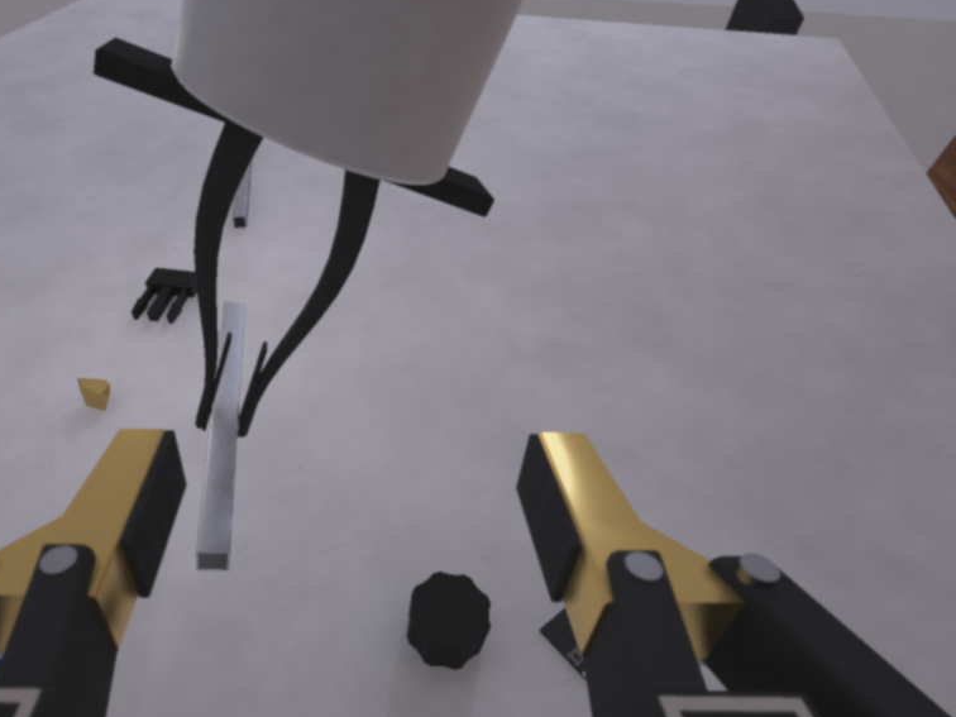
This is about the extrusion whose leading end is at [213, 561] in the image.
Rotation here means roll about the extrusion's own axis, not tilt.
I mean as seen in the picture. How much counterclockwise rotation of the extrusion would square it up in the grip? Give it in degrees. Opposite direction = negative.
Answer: -11.1

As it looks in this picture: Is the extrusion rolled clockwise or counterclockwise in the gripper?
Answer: Counterclockwise
